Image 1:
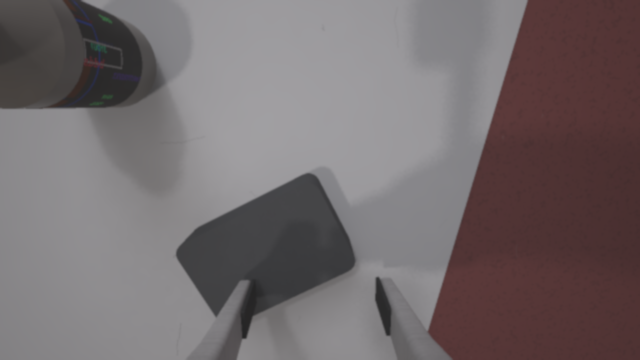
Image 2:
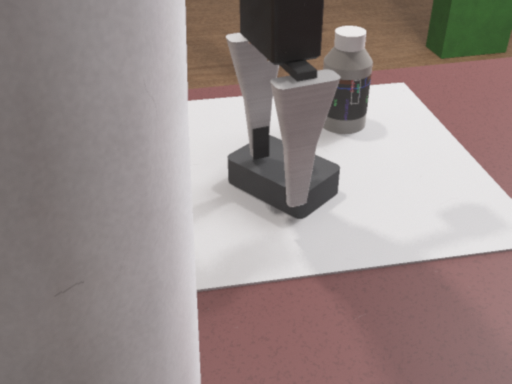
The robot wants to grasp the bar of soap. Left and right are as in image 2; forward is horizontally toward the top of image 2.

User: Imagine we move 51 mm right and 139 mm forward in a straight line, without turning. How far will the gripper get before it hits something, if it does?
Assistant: All the way
